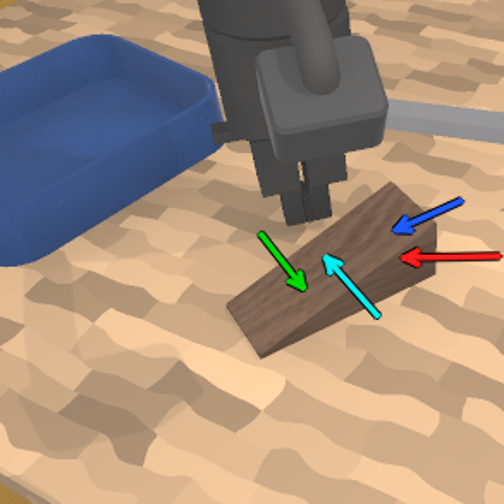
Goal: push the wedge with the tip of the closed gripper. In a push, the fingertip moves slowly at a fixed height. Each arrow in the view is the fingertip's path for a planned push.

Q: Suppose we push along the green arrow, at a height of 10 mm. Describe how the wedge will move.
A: It slides, and turns counterclockwise by about 30° (seen from above).

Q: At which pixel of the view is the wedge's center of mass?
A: (355, 263)

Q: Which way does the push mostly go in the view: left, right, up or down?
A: down

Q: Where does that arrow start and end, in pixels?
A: From (261, 234) to (303, 287)
